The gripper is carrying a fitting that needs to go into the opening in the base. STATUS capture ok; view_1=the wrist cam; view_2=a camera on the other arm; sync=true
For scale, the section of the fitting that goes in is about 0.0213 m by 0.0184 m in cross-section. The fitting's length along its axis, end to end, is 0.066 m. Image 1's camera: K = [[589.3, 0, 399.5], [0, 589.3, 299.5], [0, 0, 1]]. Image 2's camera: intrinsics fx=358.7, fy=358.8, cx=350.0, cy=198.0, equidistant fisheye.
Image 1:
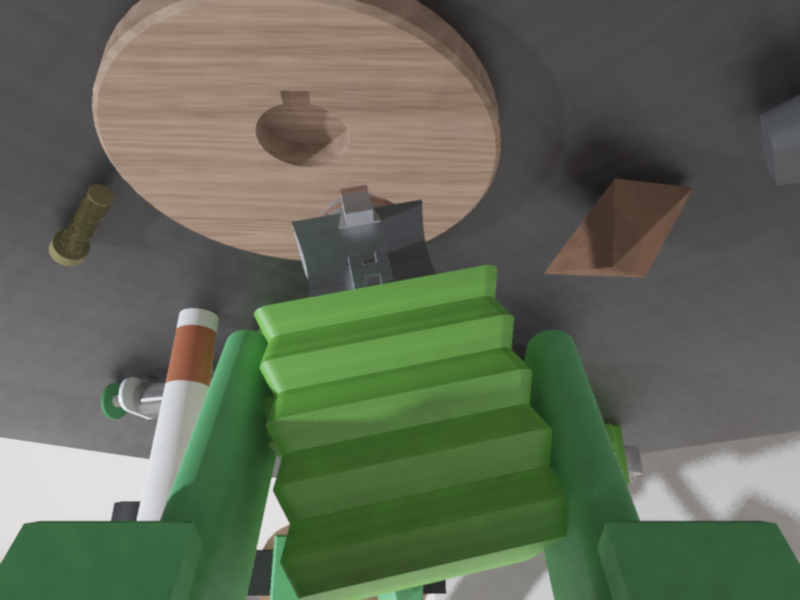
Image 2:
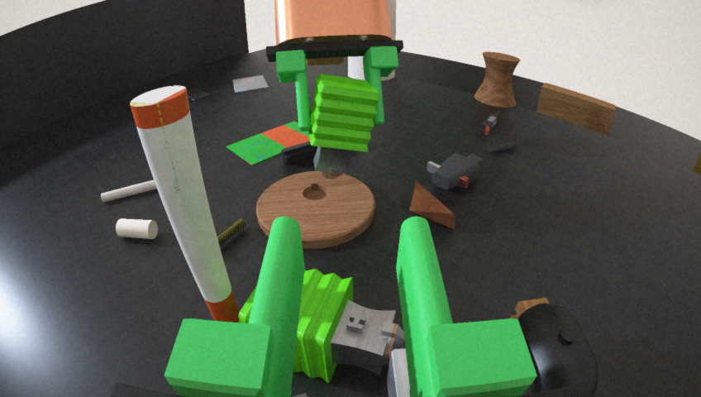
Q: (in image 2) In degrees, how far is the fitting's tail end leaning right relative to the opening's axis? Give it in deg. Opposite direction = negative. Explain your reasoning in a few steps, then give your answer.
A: Tip at (329, 174)
50 mm back along its center line: (342, 106)
If it were straight, that would be at (326, 106)
The difference has a component of 15.9 px right
At about 1.58 px/mm, that's 15.9 / 1.58 = 10.1 mm
Its tail end leans asin(10.1 / 50) = 12° that way, so its tip points left
Final answer: +12
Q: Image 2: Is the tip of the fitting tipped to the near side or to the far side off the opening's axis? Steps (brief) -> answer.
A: Tip at (329, 174)
50 mm back along its center line: (342, 106)
If it were straight, that would be at (326, 106)
The difference has a component of 1.7 px to the far side
At about 0.54 px/mm, that's 1.7 / 0.54 = 3.1 mm
Its tail end leans asin(3.1 / 50) = 4° that way, so its tip points to the near side
Final answer: near side
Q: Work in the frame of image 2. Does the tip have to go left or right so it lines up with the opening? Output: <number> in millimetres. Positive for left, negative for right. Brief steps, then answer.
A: Tip at (329, 174), opening at (315, 192)
Gap along the axis ≈ 15.9 mm
Pushed straight in, it lands at (330, 193)
Its miss has a component of 15.1 px right
Scale that way ≈ 1.39 px/mm
Offset = 15.1 / 1.39 = 10.9 mm
Final answer: +10.9
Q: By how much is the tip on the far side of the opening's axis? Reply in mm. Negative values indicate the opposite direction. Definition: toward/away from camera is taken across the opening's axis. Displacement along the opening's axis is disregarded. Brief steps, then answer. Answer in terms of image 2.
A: Image 2: tip at (329, 174), opening at (315, 192)
Image 1: tip at (354, 212), opening at (303, 137)
Let g be the gap along the axis, d the offset away from image 2's camera, and s the offset to the right in image 2
s ≈ 10.9 mm
In image 2 it looks 11.5 mm out along the axis: 0.83 g + 0.55 d - 0.01 s = 11.5
In image 1 it looks 12.8 mm out along the axis: 0.76 g - 0.65 d - 0.1 s = 12.8
Solving: g = 15.9 mm, d = -2.8 mm
Final answer: -2.8
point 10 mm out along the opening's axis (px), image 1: (299, 177)
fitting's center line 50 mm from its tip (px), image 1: (409, 465)
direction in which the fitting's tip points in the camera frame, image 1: [-0.21, -0.86, 0.47]
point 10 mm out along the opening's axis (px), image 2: (314, 180)
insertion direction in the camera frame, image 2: [0.01, 0.82, 0.57]
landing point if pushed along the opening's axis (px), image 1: (357, 148)
